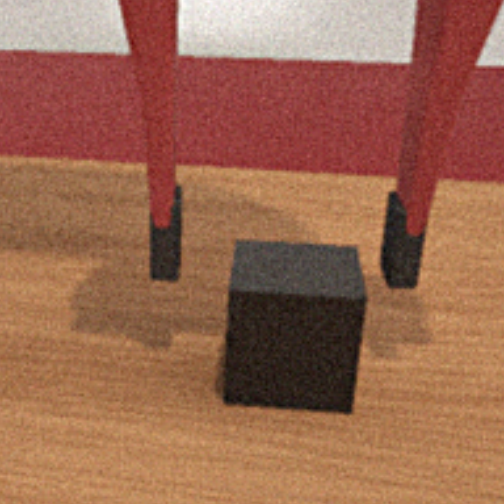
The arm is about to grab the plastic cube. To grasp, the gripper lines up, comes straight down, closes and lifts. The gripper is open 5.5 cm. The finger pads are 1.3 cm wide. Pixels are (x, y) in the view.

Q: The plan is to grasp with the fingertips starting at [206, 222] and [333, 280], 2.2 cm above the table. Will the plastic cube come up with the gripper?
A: No
